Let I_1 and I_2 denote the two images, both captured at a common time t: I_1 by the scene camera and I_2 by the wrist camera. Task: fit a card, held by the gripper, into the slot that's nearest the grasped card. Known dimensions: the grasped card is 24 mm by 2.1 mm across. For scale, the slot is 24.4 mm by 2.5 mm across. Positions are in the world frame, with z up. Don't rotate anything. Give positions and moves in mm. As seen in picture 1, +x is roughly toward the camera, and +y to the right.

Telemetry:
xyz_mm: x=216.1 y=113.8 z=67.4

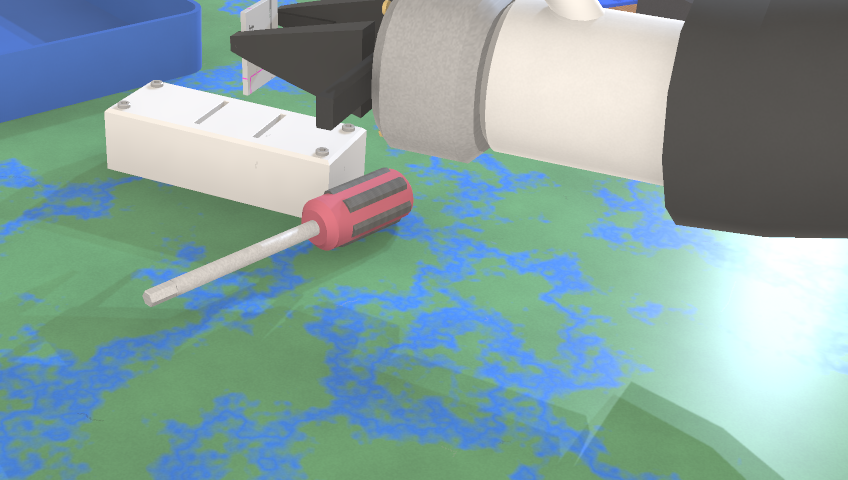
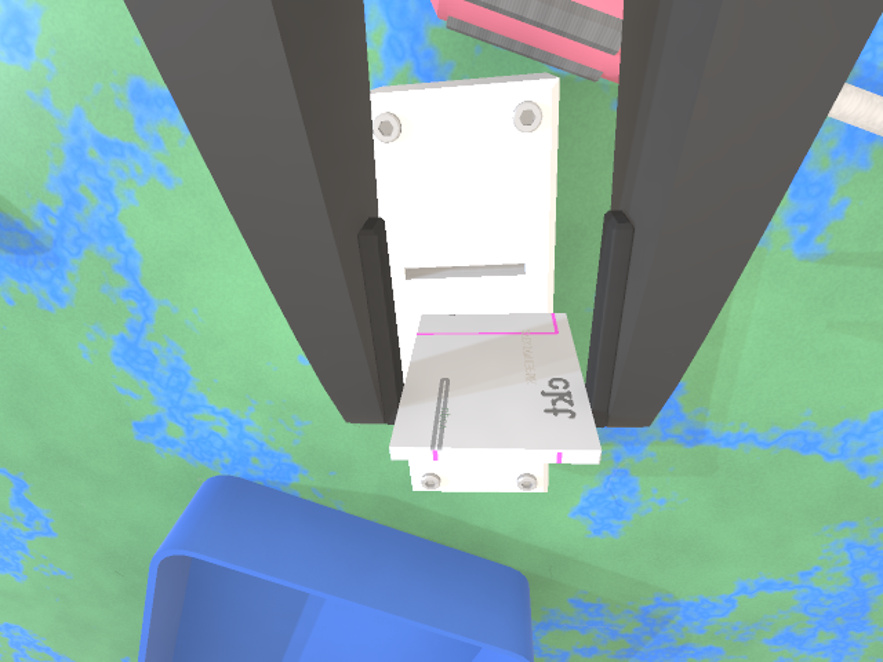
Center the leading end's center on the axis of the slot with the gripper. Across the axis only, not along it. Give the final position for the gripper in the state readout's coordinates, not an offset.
x=211.1 y=116.5 z=67.4
